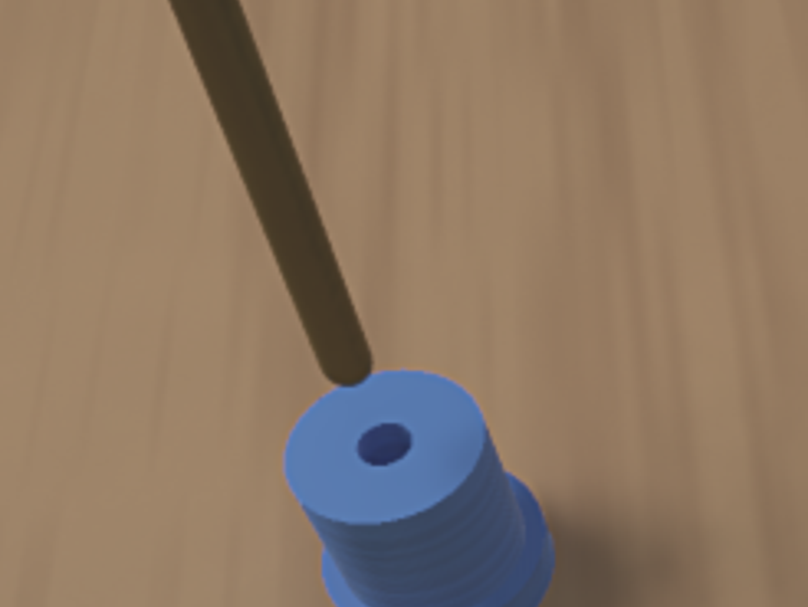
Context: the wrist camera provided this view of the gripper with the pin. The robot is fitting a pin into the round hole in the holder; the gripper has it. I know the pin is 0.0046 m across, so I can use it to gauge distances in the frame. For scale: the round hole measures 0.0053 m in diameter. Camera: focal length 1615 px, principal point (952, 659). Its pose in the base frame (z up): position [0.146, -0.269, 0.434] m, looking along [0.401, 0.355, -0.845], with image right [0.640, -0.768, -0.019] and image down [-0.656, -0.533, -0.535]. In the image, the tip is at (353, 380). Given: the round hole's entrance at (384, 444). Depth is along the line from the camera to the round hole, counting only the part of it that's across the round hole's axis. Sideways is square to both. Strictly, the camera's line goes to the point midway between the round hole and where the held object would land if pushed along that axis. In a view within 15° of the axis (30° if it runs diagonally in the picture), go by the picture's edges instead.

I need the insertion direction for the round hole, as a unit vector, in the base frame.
[0.00, 0.00, -1.00]

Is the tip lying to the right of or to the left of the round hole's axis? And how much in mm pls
0.0 mm

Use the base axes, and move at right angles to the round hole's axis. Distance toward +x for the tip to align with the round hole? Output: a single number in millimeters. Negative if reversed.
0.5

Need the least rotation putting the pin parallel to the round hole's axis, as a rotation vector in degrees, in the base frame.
[3, -5, 0]

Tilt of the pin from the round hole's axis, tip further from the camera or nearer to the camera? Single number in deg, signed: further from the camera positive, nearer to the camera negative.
-4

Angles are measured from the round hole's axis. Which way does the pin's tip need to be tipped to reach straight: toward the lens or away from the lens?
Away from the lens, by 4°.

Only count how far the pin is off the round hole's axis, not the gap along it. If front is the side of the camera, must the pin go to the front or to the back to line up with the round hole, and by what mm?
To the back, 1.3 mm.

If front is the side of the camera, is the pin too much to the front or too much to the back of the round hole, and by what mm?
Too much to the front, 1.3 mm.

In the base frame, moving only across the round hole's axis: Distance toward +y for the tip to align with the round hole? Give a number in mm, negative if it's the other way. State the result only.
1.2

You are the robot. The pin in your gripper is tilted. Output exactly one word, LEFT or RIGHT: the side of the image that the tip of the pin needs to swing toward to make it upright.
RIGHT

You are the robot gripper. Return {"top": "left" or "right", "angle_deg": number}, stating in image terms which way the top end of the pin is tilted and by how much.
{"top": "right", "angle_deg": 4}

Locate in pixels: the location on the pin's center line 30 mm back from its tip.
(236, 82)

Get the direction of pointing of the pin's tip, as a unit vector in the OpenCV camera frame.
[0.00, 0.61, 0.79]

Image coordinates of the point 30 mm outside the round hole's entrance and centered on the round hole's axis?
(266, 201)

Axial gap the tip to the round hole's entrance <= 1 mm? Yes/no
no

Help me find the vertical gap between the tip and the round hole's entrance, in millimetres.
10.2 mm

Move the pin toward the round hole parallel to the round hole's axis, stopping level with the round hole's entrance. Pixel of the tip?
(389, 453)
